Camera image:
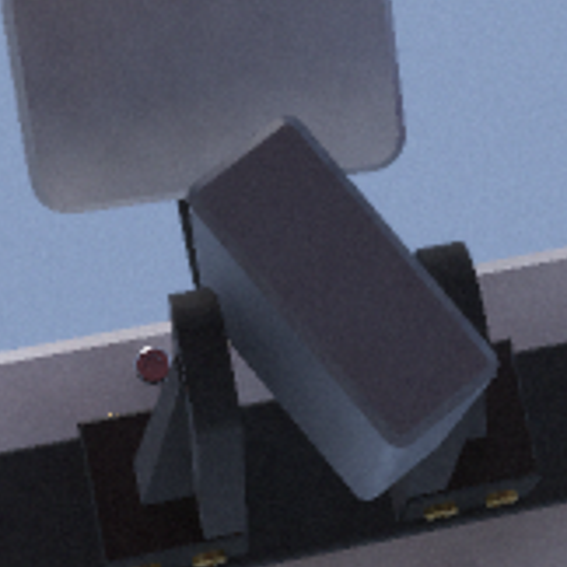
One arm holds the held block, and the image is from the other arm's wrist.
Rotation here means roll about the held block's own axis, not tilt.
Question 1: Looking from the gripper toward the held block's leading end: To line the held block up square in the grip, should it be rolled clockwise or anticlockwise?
Anticlockwise

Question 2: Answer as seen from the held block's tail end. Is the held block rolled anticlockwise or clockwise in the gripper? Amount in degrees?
Clockwise, 28 degrees

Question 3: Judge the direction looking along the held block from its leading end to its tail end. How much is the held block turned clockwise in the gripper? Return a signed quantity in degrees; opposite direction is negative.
-28

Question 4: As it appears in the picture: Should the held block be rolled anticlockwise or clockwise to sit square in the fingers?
Clockwise

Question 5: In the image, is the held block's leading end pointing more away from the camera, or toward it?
Toward
